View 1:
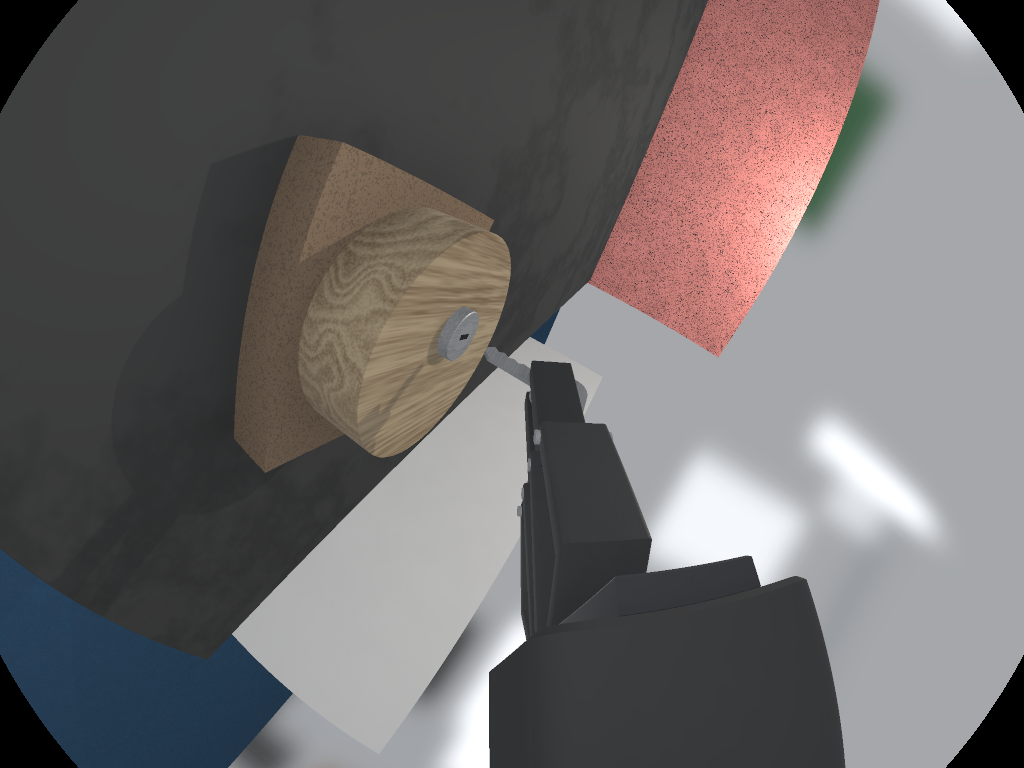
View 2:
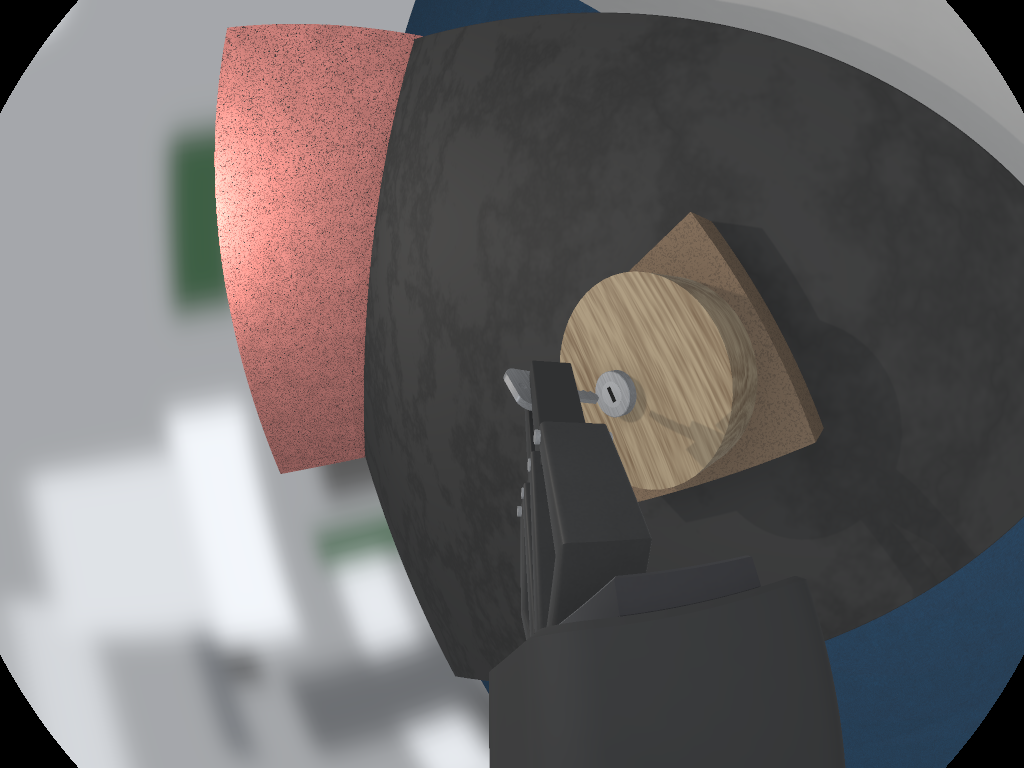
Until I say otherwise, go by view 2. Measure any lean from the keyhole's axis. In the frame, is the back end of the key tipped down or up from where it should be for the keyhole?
up
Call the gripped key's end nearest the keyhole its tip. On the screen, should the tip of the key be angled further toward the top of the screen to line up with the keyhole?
Yes
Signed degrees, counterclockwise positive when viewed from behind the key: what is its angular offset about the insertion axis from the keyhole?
+27
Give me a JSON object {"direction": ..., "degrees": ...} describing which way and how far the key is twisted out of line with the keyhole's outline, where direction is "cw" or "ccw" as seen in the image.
{"direction": "ccw", "degrees": 27}
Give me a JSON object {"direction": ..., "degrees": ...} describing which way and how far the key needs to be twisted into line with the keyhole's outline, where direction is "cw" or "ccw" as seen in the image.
{"direction": "cw", "degrees": 27}
